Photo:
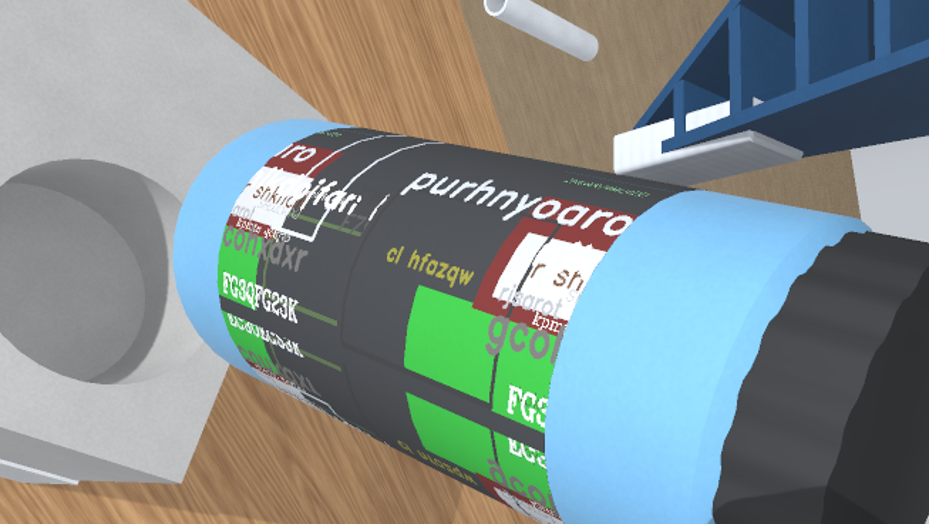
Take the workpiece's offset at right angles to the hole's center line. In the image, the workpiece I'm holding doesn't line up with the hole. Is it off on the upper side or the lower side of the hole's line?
lower

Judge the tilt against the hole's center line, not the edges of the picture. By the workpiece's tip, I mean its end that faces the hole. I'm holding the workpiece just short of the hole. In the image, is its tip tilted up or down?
Up

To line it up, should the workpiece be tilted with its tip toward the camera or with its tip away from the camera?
Tilt it 10° with its tip toward the camera.

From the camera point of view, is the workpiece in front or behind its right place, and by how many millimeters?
In front, 1.4 mm

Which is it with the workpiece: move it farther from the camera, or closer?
Move it farther from the camera, 1.4 mm.

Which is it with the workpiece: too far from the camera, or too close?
Too close to the camera, 1.4 mm.
